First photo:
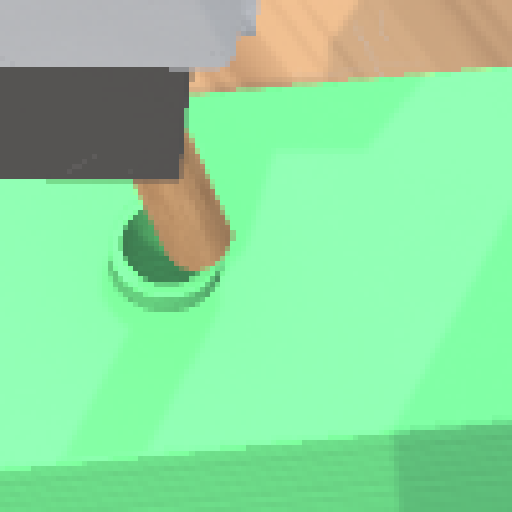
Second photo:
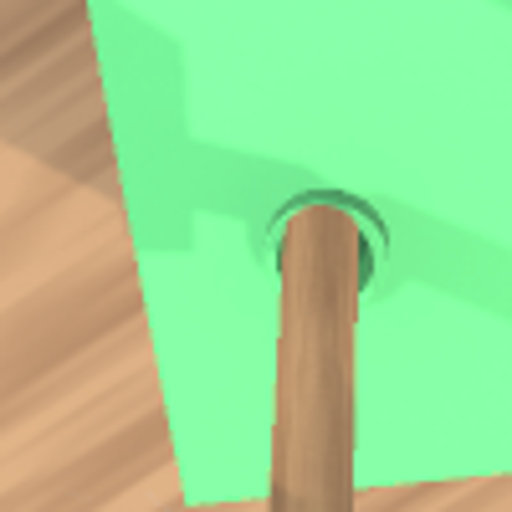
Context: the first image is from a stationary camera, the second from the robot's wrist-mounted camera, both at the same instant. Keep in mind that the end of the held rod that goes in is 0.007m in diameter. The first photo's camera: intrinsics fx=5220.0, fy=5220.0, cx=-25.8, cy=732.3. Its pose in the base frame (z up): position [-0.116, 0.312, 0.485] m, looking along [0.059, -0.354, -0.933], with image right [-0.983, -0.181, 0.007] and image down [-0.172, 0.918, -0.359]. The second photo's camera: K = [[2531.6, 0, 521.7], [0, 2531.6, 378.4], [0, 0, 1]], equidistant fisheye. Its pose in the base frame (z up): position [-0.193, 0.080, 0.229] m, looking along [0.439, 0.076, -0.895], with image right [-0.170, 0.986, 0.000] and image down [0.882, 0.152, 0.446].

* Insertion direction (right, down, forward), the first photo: [-0.01, 0.36, 0.93]
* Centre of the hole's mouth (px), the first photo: (166, 243)
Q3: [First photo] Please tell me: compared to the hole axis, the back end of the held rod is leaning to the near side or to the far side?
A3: Near side
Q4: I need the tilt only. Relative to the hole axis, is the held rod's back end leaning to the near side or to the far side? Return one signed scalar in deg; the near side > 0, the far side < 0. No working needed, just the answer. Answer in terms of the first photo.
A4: 3
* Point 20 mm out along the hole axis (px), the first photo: (175, 151)
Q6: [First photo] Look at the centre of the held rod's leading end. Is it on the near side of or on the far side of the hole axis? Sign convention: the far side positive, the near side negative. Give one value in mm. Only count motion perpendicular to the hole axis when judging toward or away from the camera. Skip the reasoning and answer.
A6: 0
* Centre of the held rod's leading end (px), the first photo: (197, 238)
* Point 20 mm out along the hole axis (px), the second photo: (308, 355)
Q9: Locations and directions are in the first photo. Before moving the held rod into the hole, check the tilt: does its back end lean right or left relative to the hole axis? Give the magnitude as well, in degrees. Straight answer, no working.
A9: 13° left
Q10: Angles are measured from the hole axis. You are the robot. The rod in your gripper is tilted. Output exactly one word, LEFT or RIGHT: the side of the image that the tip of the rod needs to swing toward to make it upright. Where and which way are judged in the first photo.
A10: LEFT
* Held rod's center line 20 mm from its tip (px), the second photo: (315, 373)
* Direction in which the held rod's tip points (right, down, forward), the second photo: [-0.04, -0.64, 0.77]
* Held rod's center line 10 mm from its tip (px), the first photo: (179, 197)
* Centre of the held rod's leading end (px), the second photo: (321, 235)
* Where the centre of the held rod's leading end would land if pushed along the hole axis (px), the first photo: (197, 242)
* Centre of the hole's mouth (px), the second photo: (324, 261)
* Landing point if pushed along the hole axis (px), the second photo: (322, 231)
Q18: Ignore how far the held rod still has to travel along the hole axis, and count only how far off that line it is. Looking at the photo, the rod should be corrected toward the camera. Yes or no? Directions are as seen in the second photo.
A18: No
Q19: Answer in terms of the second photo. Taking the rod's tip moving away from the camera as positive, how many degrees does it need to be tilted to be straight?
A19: 13°
